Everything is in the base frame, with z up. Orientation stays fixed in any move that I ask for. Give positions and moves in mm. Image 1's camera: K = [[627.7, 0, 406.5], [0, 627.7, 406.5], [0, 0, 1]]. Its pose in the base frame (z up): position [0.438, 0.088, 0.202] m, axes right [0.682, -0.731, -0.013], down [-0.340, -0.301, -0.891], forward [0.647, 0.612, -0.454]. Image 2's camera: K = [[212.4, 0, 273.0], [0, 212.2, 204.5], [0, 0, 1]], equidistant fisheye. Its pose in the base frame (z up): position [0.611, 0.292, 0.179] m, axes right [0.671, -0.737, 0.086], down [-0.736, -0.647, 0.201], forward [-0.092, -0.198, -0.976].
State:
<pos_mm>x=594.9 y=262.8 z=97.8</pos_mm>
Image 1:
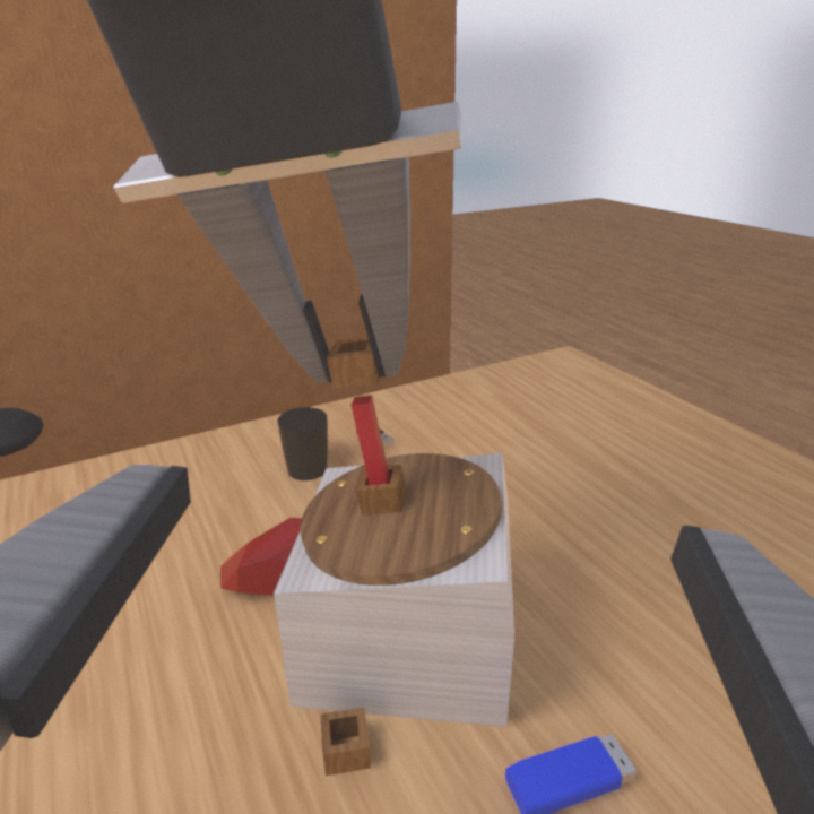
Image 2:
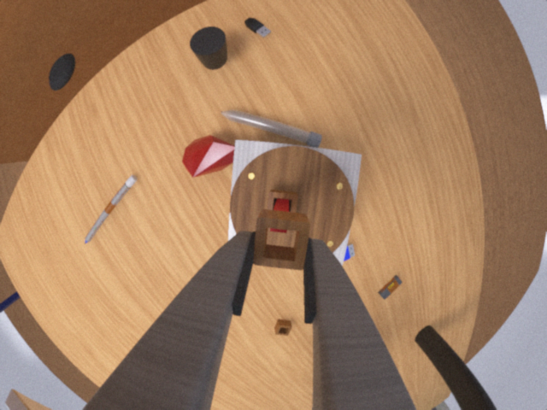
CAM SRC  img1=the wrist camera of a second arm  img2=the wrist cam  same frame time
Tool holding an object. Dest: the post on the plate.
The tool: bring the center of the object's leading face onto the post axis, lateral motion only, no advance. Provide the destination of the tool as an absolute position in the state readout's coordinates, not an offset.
x=594.4 y=264.4 z=97.5
